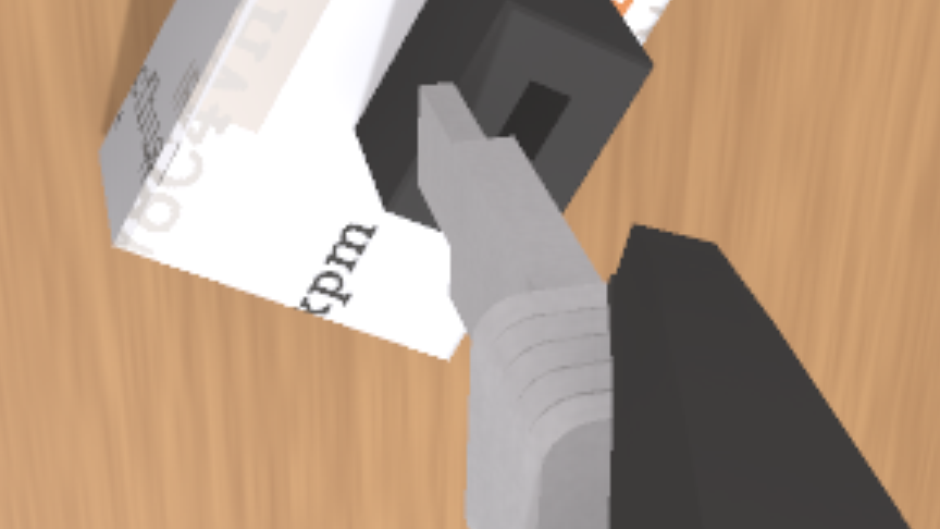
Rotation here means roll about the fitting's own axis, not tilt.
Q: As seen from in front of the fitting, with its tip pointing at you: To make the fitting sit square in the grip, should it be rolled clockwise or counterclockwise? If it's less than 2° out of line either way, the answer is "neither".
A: Counterclockwise
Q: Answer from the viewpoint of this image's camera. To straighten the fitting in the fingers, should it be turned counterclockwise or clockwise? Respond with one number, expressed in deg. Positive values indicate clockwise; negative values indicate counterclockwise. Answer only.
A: 13
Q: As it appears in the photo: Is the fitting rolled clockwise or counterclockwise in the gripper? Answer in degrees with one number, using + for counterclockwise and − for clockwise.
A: 13
